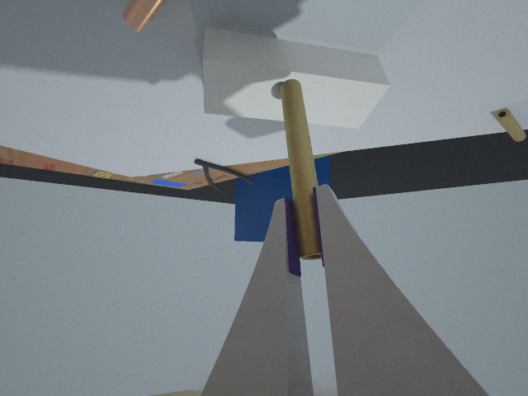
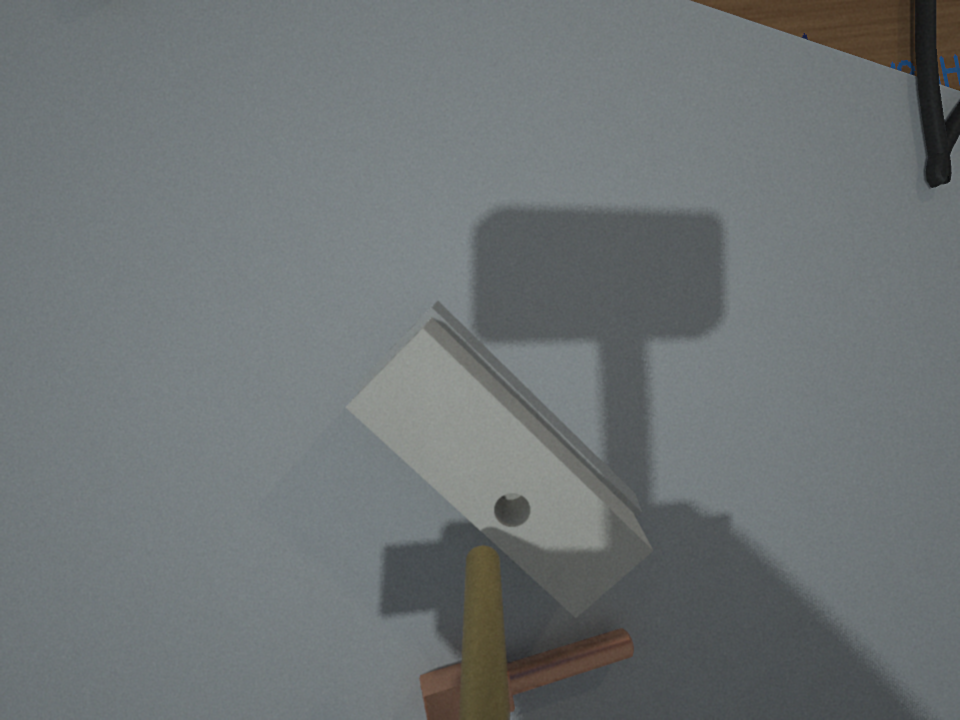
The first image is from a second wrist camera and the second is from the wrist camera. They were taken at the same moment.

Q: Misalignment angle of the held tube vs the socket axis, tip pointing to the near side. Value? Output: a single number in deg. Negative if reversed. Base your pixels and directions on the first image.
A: 0
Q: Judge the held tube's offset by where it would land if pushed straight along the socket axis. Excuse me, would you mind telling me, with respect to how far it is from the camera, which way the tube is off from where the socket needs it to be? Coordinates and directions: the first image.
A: Too near the camera
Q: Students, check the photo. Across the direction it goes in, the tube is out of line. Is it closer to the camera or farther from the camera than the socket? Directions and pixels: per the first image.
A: Closer
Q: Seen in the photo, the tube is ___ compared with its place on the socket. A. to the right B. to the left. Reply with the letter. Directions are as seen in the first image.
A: A
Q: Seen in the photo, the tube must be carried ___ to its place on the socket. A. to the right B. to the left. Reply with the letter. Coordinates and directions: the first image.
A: B
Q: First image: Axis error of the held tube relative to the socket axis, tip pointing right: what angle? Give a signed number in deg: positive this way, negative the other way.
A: 1
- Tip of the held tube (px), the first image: (290, 88)
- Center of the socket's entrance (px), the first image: (281, 90)
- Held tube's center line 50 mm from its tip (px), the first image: (307, 204)
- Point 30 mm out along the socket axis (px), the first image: (288, 143)
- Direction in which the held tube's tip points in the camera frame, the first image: [-0.05, -0.89, 0.45]
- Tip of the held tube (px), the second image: (482, 561)
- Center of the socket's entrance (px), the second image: (512, 510)
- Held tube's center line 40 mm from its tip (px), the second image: (484, 686)
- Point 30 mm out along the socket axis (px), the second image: (518, 576)
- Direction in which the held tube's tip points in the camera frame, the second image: [-0.01, -0.20, 0.98]
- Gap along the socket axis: 11.4 mm
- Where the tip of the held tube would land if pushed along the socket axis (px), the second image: (483, 537)
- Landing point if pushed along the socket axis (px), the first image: (287, 69)
